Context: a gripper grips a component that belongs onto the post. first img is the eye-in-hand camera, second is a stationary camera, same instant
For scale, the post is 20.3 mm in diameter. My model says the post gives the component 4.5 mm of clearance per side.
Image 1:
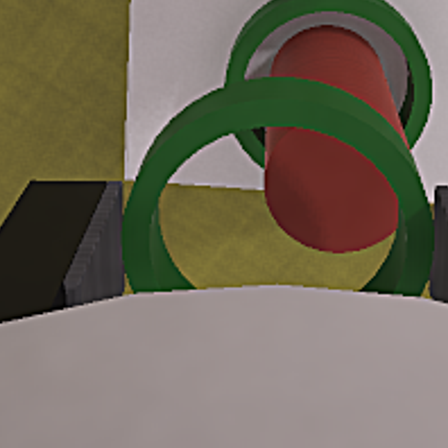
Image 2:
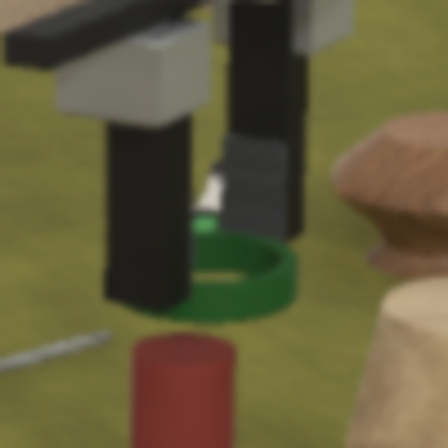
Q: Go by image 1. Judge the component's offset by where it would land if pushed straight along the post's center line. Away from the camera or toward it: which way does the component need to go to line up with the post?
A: away
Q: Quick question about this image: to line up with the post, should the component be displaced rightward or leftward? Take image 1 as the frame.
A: It should be displaced rightward.
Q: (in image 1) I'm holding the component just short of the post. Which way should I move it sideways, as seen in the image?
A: Right.
